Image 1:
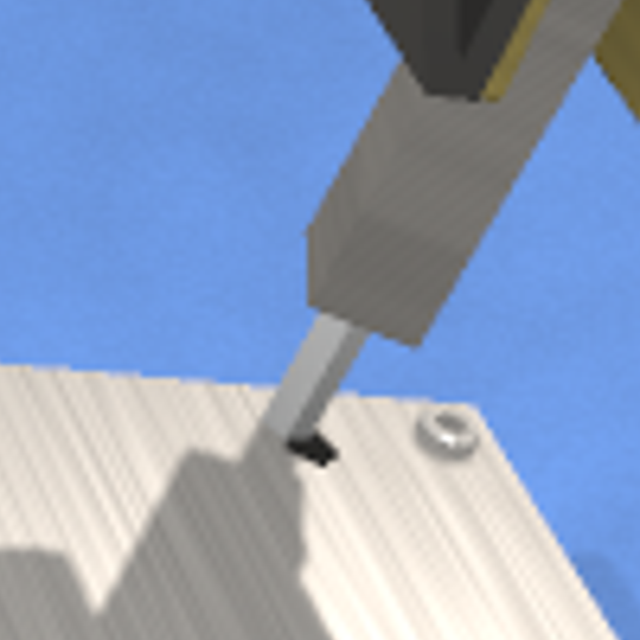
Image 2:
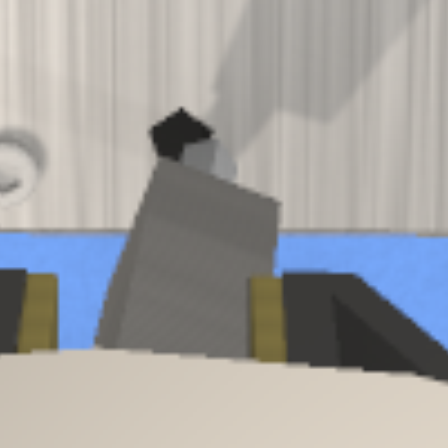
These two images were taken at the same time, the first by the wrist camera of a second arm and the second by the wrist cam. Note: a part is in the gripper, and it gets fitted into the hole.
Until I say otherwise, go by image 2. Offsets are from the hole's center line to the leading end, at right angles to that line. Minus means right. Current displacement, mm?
-1.8 mm

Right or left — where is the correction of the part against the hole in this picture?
Left

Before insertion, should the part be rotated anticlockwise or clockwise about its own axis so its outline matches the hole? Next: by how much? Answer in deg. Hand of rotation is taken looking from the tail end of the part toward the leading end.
Anticlockwise, 20°

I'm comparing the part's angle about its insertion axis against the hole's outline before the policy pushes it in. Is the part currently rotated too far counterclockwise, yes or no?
No.

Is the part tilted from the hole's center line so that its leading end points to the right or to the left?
Right

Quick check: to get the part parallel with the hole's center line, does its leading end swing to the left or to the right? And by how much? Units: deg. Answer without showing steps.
Left, 5°

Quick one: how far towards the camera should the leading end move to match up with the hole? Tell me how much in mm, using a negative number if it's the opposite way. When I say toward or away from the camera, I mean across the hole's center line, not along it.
1.3

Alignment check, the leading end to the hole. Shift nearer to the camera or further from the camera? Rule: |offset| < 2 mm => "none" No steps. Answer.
none
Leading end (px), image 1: (284, 424)
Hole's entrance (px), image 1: (309, 446)
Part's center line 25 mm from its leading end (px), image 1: (447, 137)
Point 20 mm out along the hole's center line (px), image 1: (415, 210)
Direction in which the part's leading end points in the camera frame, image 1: [-0.46, 0.73, 0.51]
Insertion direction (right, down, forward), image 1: [-0.38, 0.76, 0.53]
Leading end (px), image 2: (208, 162)
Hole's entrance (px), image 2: (181, 139)
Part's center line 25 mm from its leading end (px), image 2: (175, 349)
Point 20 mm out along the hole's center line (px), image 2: (178, 292)
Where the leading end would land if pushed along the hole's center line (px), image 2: (208, 157)
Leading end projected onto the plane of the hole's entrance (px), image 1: (280, 432)
